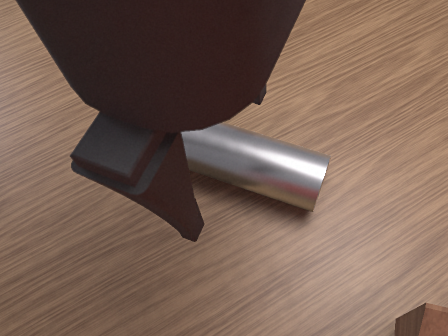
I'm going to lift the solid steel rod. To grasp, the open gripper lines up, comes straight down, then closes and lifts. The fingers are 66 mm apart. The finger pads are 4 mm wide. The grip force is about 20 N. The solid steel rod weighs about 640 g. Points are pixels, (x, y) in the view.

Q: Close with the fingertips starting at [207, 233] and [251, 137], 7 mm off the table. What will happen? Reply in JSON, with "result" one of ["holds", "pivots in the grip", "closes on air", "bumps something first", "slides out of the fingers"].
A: {"result": "holds"}
